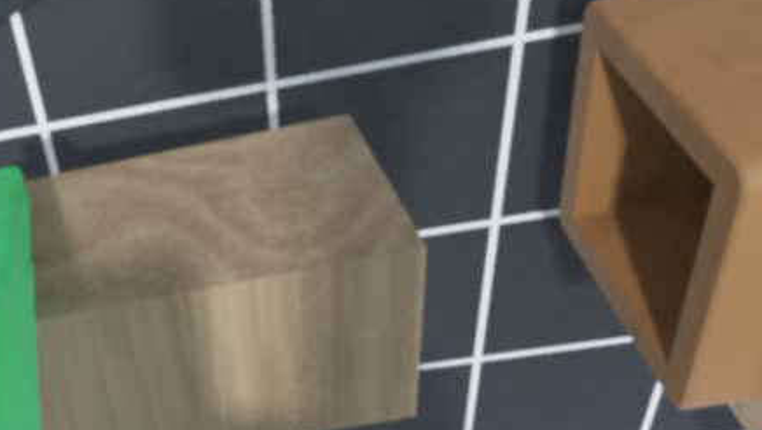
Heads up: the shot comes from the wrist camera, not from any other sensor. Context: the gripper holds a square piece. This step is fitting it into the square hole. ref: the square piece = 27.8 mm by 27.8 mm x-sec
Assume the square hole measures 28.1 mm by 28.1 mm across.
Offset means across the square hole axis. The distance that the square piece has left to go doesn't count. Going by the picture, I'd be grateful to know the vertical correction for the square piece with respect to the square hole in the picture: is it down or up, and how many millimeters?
Up, 1.5 mm

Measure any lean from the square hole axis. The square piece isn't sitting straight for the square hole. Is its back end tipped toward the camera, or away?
Toward

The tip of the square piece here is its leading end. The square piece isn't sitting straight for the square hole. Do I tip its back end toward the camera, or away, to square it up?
Away

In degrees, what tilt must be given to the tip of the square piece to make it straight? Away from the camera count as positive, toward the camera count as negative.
-5°
